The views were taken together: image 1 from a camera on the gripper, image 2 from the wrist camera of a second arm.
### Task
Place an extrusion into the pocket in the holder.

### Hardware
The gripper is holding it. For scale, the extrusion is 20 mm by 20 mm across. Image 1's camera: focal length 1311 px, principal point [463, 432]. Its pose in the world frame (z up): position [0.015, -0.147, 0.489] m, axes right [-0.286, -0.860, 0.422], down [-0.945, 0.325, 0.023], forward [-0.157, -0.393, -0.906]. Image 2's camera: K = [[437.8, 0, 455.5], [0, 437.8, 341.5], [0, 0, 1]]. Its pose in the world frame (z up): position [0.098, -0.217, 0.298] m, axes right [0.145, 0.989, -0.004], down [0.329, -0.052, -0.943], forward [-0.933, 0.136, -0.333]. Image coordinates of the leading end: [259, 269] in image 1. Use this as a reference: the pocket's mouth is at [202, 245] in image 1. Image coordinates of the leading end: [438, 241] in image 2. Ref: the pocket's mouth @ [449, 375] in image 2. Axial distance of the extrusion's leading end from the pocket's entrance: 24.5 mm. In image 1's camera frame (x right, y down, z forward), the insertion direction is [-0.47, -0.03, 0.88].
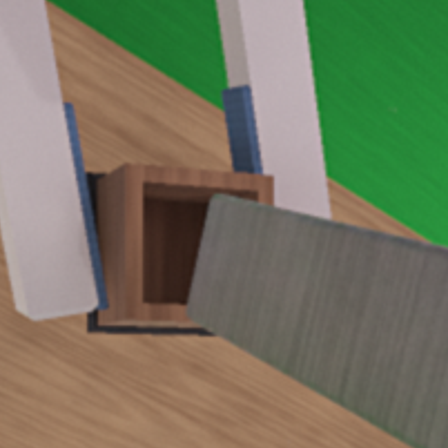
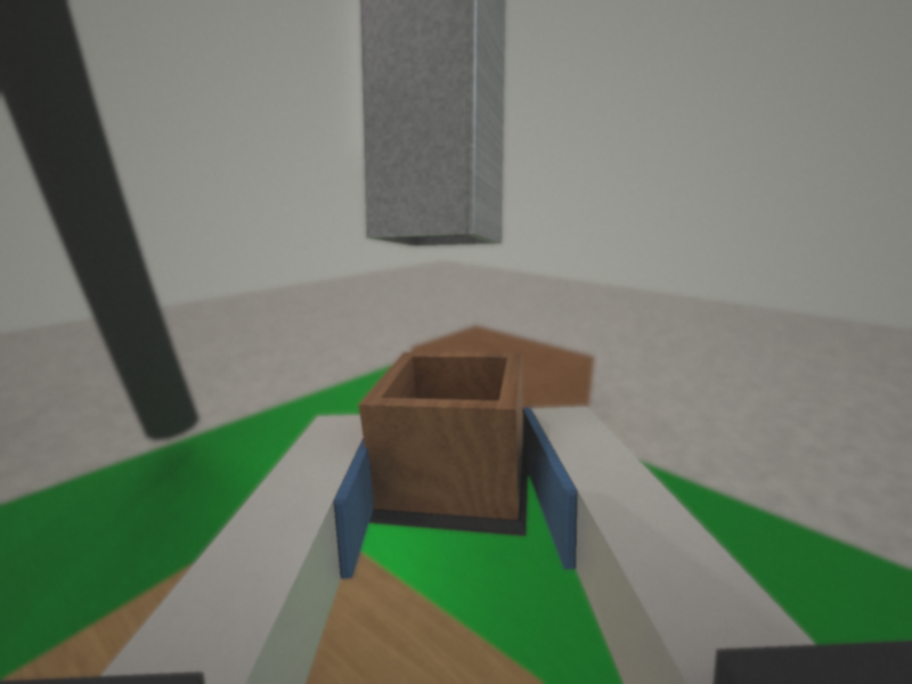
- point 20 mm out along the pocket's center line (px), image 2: [442, 270]
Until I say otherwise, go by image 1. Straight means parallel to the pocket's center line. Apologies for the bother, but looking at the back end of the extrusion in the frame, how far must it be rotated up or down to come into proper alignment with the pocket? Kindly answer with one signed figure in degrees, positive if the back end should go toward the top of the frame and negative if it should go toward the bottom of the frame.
+10°
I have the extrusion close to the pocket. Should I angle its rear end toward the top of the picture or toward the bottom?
Top
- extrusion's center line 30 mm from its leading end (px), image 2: [437, 67]
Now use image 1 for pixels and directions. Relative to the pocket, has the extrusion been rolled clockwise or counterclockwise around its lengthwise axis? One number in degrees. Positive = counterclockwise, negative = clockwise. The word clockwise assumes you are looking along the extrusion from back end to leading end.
-10
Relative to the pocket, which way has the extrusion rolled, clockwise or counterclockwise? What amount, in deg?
clockwise, 10 degrees
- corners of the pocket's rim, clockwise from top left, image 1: [142, 181], [258, 190], [258, 307], [142, 303]
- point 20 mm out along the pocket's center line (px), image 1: [239, 234]
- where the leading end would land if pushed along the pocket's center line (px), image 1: [212, 280]
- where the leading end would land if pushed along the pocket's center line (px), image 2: [446, 364]
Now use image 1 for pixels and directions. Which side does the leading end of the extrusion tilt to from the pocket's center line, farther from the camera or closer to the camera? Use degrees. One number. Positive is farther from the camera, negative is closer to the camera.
5
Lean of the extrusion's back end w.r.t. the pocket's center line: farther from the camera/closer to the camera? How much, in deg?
closer, 5 degrees
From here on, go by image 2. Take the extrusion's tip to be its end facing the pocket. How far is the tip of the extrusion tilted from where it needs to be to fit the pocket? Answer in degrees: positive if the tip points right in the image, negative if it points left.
-4°
